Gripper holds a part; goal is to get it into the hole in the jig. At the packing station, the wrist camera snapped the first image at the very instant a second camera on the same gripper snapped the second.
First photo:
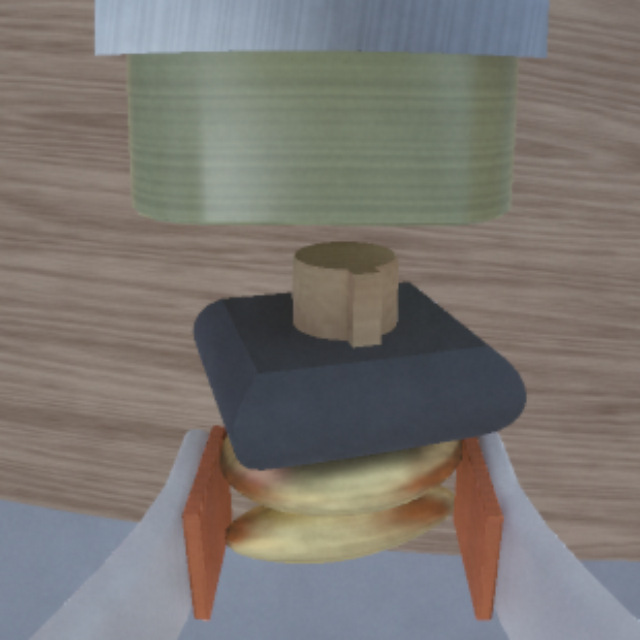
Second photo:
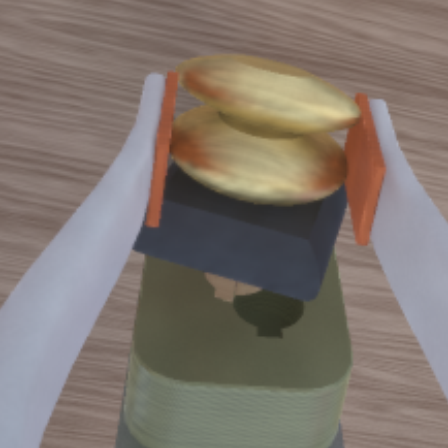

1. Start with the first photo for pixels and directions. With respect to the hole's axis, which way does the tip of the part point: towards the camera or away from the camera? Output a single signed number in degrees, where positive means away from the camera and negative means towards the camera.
0
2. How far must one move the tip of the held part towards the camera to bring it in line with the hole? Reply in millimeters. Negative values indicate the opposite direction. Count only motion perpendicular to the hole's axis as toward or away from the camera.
-3
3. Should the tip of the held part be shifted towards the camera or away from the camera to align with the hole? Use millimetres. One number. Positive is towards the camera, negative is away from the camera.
-3
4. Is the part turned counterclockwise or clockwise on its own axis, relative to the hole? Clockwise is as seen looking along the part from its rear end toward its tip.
clockwise
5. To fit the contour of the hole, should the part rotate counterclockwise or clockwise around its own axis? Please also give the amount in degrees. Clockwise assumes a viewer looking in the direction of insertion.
counterclockwise, 17°
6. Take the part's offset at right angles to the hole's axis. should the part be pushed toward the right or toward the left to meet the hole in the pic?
toward the left
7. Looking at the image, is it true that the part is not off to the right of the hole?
No
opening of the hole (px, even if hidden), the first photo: (284, 183)
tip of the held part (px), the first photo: (345, 254)
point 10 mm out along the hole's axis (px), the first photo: (285, 252)
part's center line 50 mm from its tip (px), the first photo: (344, 545)
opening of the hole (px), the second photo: (268, 302)
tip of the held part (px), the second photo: (236, 272)
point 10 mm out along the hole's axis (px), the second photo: (275, 267)
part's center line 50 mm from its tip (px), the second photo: (270, 70)
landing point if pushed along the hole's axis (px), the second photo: (230, 307)
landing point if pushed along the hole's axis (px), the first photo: (346, 187)
